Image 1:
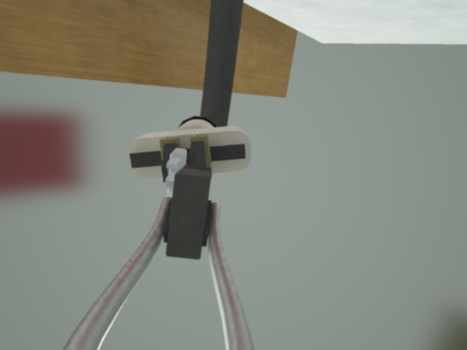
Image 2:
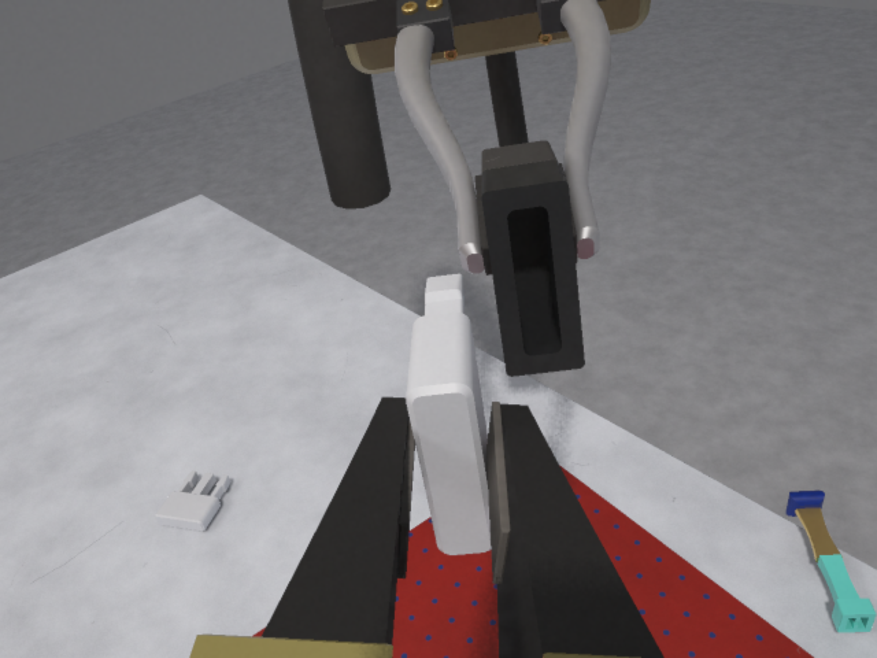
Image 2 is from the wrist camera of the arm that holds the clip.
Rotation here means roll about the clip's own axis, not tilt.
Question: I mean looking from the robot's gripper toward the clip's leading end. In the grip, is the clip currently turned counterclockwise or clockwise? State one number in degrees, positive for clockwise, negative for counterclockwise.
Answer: -12
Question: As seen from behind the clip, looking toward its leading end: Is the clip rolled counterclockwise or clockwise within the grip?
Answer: counterclockwise
